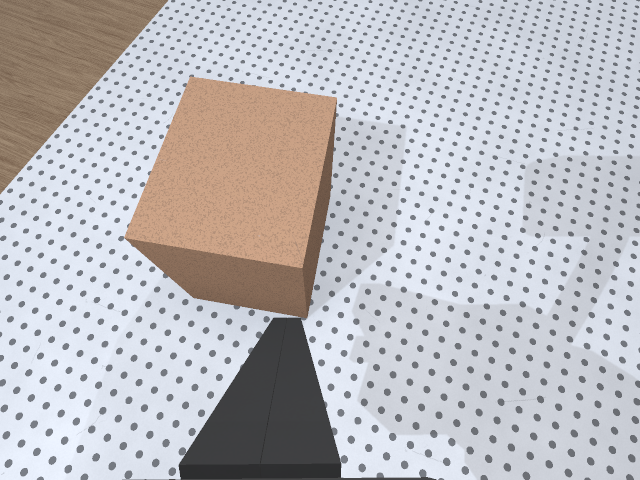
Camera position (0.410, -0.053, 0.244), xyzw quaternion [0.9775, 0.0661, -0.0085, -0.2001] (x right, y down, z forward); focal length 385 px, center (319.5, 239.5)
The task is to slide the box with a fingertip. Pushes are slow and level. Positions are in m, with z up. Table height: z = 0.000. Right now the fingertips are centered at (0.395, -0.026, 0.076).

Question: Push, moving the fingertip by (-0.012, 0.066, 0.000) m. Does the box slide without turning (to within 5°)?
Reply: No

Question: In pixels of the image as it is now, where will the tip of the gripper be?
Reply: (285, 195)

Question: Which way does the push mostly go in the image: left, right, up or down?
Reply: up

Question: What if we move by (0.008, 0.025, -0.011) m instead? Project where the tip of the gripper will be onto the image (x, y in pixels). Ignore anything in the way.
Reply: (315, 285)

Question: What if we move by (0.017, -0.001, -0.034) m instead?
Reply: (325, 349)
